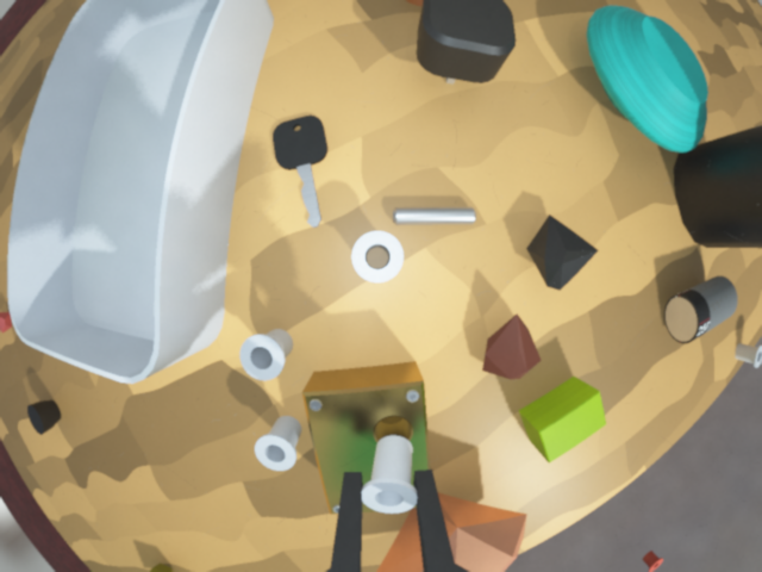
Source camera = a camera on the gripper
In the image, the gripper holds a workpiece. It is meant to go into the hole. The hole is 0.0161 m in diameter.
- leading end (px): (394, 448)
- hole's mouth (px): (393, 432)
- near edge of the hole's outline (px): (391, 417)
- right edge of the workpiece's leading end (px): (412, 447)
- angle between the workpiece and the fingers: 7.8°
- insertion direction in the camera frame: [-0.02, -0.06, 1.00]
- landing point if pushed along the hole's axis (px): (393, 441)
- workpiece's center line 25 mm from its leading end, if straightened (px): (398, 483)

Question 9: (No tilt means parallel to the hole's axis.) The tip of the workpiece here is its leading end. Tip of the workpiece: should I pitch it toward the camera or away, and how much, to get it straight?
Away, 12.8°

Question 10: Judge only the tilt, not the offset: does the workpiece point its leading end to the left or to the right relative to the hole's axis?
right

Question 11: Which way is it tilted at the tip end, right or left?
right

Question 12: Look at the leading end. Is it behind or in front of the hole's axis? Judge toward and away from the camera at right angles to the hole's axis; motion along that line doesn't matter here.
behind

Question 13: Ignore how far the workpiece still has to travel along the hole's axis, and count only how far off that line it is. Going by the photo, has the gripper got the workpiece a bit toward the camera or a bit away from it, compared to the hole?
A bit away from the camera, 4 mm.
